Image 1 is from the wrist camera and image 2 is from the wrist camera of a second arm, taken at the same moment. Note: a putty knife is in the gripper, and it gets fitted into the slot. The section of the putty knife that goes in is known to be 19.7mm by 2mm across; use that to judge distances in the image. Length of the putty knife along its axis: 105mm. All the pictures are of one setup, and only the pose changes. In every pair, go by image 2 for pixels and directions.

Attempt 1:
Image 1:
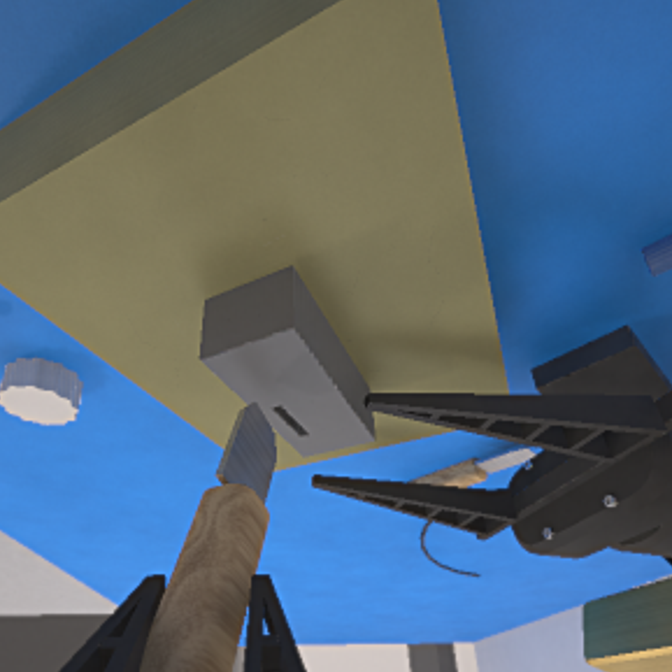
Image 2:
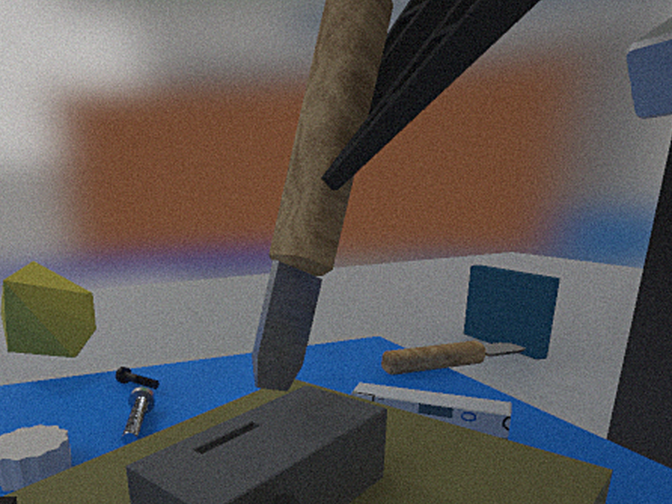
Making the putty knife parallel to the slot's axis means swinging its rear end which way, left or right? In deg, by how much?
left, 15°
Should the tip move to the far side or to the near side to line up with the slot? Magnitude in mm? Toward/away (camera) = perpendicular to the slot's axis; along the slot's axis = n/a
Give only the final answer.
near side, 12 mm
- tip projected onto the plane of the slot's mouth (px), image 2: (272, 414)

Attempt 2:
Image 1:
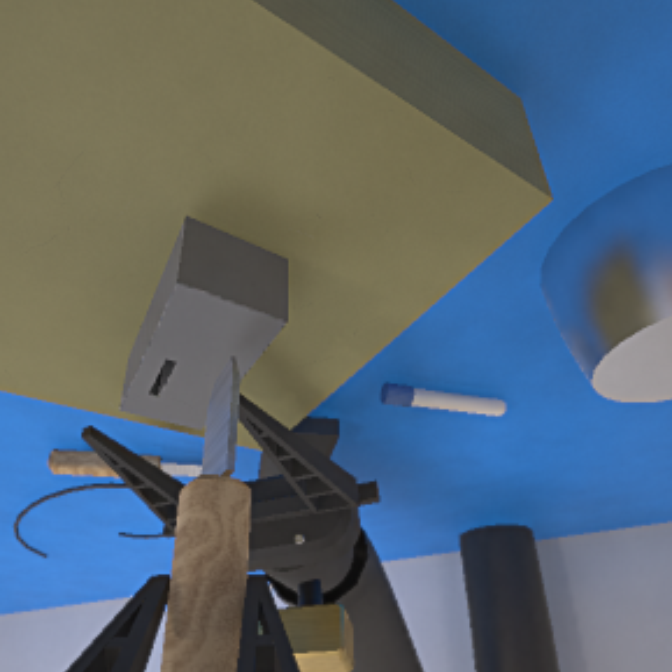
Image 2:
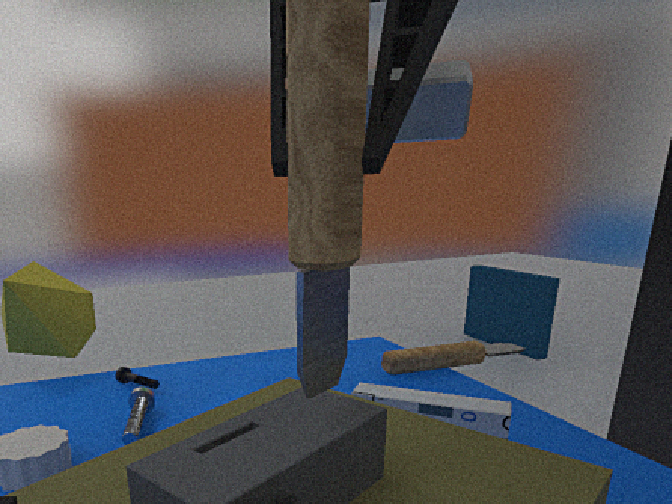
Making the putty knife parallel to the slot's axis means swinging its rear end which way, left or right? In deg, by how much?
0°
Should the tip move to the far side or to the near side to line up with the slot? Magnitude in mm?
near side, 11 mm
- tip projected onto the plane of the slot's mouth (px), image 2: (322, 417)

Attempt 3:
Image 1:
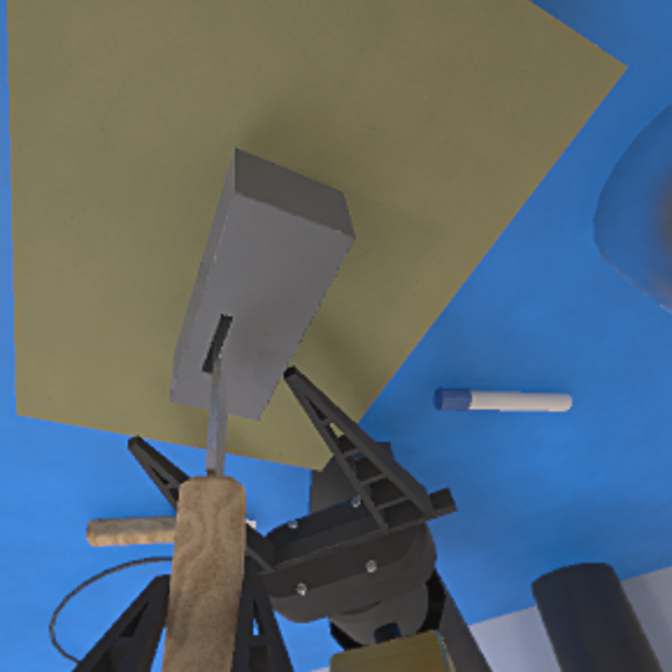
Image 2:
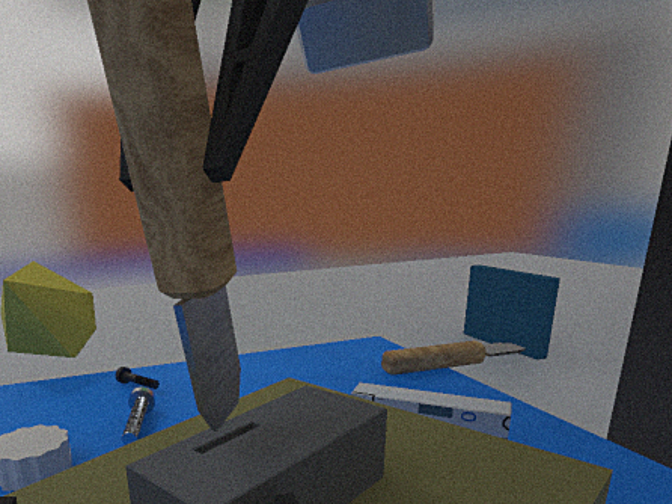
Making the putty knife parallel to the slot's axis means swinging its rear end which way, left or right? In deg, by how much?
right, 7°
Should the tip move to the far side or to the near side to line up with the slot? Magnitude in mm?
far side, 3 mm
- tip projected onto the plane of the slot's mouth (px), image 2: (227, 442)
